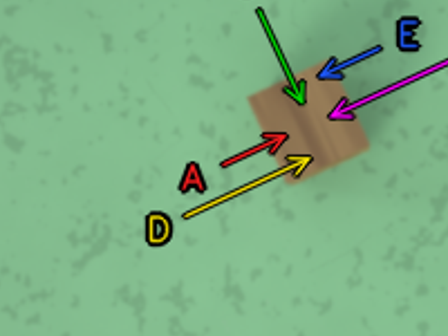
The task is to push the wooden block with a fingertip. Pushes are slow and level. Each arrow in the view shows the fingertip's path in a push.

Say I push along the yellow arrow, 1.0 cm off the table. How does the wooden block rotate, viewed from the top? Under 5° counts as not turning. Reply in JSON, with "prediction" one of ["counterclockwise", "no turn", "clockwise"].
{"prediction": "counterclockwise"}
